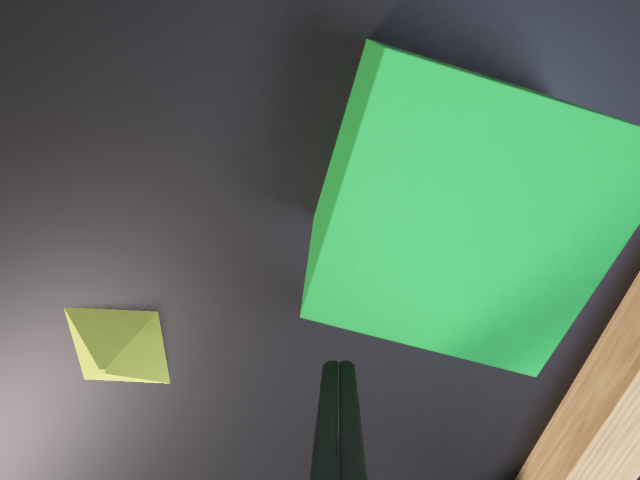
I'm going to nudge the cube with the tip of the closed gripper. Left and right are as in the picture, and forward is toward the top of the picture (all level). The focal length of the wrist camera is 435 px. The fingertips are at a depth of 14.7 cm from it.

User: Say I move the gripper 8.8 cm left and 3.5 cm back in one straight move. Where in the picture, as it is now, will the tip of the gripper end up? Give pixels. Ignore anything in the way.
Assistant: (106, 428)

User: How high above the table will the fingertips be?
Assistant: 2.7 cm

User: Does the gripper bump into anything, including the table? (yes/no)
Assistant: no

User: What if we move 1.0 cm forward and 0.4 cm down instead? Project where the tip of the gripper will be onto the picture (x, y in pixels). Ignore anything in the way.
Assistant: (339, 335)

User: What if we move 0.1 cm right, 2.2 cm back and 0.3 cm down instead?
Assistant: (340, 404)

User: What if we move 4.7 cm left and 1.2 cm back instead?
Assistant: (204, 386)
